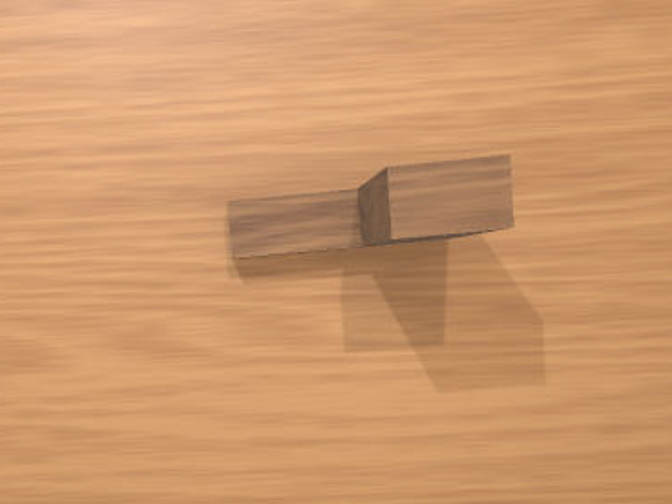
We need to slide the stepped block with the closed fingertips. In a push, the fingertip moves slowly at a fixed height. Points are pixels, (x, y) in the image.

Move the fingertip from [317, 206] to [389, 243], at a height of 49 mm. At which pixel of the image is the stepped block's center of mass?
[391, 211]

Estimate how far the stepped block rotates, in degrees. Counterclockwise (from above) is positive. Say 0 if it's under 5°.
18
